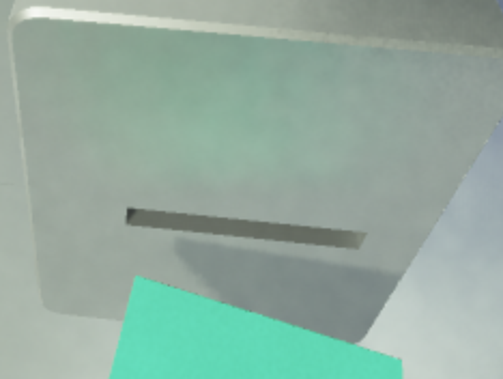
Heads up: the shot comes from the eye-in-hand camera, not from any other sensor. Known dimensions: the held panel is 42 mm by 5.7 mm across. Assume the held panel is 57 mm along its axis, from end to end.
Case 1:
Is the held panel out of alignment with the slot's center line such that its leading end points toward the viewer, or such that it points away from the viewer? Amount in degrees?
away, 2 deg
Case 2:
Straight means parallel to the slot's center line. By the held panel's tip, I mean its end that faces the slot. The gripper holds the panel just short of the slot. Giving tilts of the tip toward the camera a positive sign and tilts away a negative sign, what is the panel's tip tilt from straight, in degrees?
-2°
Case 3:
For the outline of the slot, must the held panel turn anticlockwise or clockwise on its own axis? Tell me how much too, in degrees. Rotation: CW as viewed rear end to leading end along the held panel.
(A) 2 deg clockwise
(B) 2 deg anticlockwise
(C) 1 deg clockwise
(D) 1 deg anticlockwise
A
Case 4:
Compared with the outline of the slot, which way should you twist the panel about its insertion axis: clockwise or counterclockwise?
Twist it clockwise.
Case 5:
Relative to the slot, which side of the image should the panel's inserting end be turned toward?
Left
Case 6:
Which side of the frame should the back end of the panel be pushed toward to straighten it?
Right
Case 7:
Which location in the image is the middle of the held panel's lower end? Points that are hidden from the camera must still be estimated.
[260, 322]
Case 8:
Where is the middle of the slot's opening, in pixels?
[243, 228]
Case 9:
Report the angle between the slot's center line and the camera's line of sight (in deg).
64 deg
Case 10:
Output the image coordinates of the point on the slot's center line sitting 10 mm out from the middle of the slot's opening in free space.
[247, 290]
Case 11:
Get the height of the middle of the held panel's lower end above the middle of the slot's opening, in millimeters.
14.7 mm
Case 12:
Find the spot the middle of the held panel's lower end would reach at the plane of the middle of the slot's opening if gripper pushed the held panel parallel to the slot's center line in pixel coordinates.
[254, 227]
